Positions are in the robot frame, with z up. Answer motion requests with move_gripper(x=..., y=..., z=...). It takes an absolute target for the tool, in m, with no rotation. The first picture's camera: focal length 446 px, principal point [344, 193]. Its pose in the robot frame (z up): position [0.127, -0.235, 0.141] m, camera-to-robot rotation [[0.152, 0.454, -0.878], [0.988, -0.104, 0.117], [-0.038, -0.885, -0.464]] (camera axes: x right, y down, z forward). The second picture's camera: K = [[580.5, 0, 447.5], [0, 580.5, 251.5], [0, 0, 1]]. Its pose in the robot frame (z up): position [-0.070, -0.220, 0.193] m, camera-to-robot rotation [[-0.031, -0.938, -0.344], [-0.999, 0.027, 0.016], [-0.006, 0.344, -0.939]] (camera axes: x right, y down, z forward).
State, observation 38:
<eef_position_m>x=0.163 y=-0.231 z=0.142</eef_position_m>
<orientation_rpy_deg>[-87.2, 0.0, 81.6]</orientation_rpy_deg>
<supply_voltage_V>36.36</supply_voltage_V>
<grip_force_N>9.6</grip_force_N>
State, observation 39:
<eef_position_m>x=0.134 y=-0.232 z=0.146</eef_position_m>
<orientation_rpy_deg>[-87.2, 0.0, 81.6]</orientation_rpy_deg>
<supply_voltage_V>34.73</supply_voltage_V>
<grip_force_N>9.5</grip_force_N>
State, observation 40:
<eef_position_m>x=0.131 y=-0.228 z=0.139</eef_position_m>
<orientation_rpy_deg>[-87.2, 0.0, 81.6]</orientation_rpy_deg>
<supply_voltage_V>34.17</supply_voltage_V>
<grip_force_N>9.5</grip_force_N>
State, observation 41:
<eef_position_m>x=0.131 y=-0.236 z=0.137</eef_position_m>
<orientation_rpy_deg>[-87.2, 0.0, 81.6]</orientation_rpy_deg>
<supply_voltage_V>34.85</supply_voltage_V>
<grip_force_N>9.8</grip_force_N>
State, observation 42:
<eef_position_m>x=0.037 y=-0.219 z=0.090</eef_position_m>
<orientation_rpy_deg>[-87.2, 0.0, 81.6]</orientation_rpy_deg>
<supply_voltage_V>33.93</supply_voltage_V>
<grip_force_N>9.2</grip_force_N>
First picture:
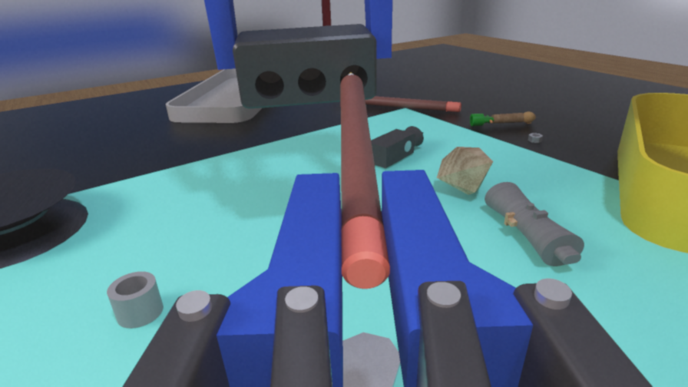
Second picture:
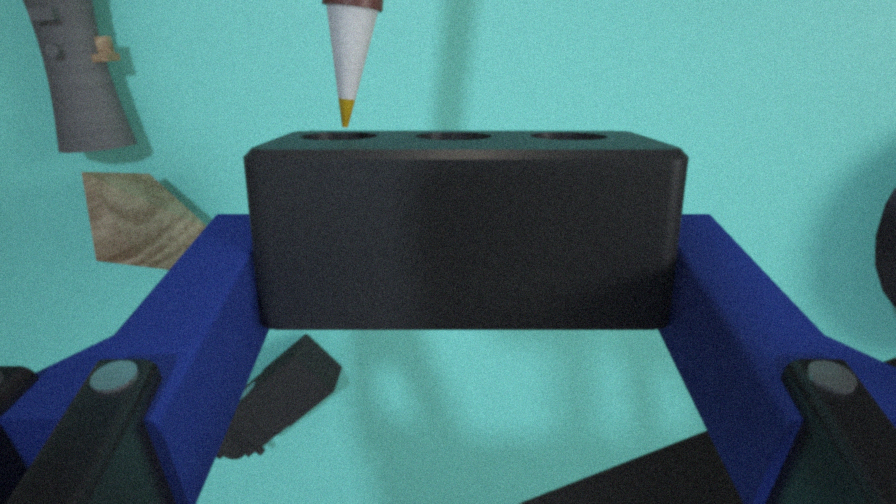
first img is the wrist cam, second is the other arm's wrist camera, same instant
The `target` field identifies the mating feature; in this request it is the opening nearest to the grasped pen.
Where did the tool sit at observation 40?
x=0.131 y=-0.228 z=0.139
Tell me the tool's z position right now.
0.090
